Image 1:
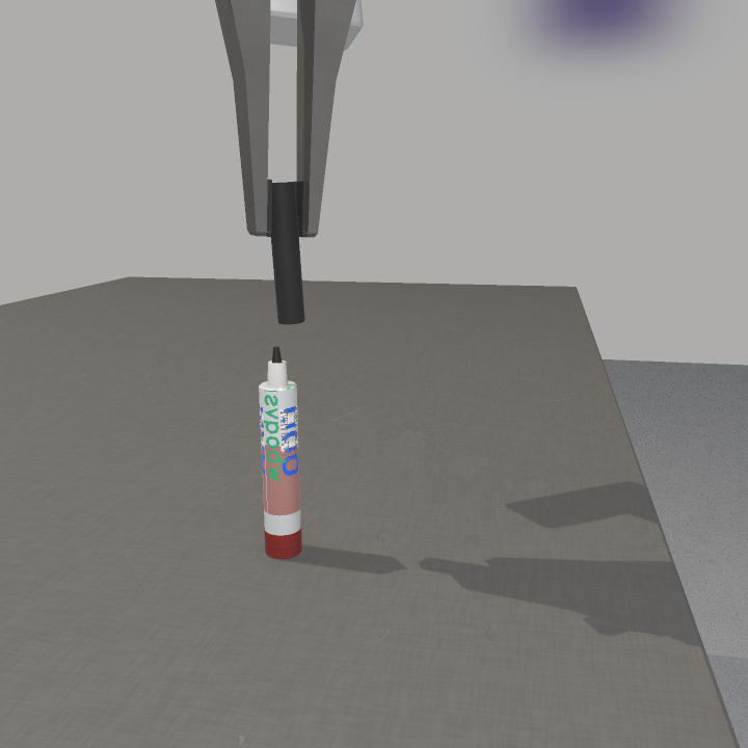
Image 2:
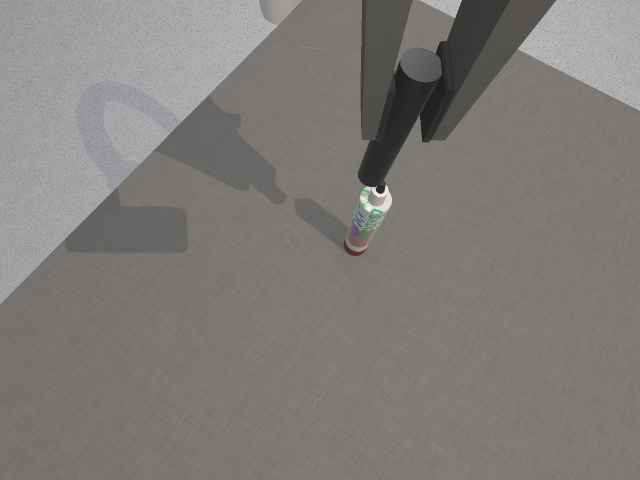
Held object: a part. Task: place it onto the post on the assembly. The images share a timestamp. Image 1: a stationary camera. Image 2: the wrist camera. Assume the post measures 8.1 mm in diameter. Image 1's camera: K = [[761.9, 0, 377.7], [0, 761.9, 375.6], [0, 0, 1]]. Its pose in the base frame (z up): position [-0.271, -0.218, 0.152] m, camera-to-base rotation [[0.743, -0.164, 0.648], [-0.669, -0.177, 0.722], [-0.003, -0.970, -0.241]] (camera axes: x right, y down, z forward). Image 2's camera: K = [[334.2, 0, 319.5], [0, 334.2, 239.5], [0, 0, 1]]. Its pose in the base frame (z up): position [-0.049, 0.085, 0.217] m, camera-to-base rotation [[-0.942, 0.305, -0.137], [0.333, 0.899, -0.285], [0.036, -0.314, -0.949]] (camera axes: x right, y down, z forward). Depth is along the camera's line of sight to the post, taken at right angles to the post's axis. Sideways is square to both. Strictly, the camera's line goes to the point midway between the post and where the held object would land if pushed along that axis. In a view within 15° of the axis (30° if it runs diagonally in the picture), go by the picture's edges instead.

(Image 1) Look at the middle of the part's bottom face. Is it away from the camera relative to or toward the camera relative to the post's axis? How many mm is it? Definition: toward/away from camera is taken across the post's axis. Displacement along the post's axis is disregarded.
Away, 3.5 mm
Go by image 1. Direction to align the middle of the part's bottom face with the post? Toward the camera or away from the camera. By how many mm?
Toward, 3.5 mm
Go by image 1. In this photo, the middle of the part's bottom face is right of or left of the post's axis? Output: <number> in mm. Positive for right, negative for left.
6.4
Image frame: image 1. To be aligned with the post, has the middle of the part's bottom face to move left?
Yes
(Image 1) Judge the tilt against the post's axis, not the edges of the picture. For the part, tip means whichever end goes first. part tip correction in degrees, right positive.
-3
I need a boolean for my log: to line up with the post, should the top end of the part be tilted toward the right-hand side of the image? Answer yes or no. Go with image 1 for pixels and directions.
yes
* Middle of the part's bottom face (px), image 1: (291, 321)
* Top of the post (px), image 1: (276, 347)
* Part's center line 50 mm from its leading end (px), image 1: (281, 194)
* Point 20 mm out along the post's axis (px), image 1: (274, 297)
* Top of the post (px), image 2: (383, 183)
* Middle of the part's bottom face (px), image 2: (371, 175)
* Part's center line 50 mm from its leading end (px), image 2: (415, 78)
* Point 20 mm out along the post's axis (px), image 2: (394, 157)
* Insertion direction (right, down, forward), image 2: [-0.04, 0.31, 0.95]
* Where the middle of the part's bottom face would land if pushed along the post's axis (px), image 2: (366, 186)
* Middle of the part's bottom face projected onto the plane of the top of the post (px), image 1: (292, 345)
